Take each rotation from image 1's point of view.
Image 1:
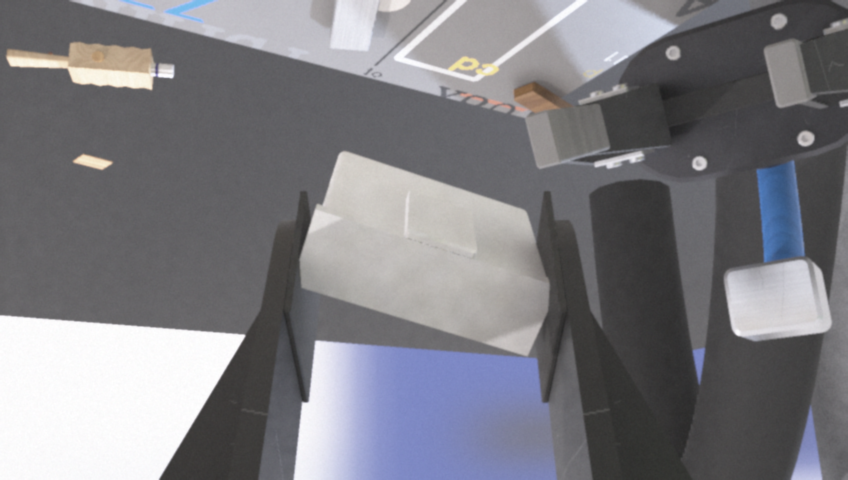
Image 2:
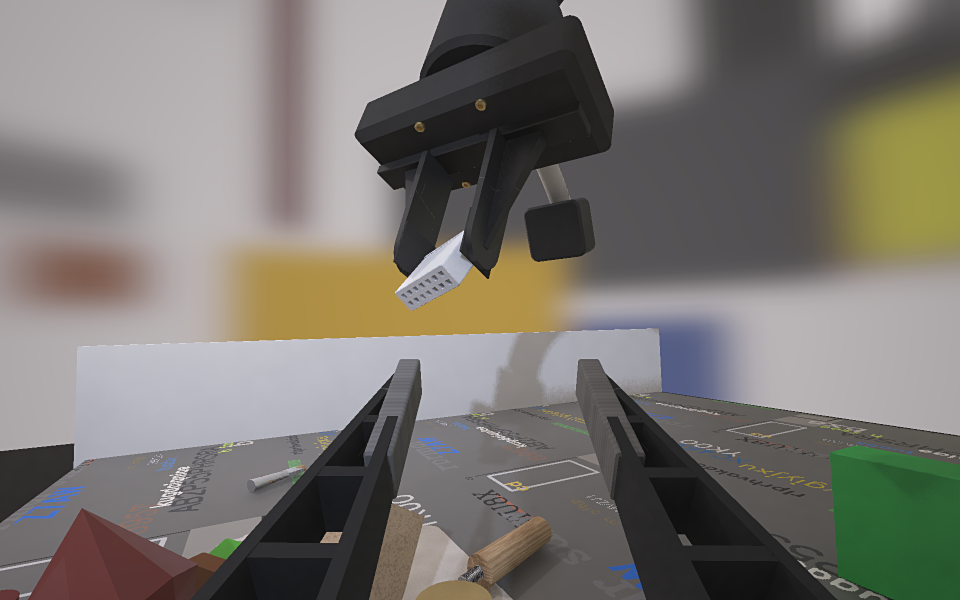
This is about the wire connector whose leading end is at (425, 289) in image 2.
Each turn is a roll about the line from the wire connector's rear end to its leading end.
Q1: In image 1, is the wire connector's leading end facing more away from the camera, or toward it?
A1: away

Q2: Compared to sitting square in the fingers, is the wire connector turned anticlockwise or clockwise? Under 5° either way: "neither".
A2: clockwise
